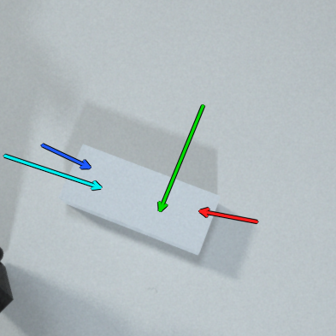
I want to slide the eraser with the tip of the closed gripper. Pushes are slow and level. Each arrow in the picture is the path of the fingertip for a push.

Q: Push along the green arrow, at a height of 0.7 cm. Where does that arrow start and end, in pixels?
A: From (202, 105) to (160, 210)

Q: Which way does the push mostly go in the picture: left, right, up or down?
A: down

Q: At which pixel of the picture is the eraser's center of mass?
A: (140, 200)

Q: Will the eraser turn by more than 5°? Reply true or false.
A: true
